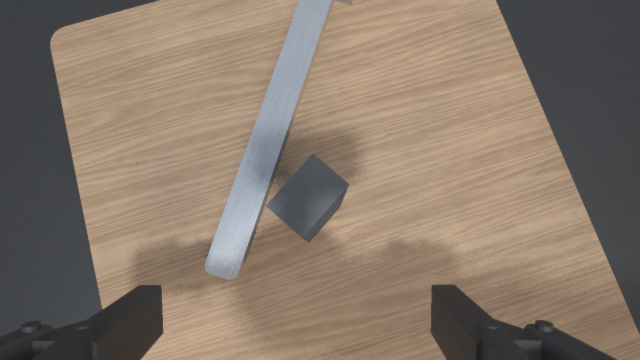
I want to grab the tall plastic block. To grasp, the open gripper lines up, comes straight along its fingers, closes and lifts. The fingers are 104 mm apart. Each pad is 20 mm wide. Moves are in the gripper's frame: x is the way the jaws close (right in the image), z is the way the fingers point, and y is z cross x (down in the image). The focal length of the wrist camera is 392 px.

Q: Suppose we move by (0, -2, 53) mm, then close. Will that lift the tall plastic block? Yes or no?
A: No
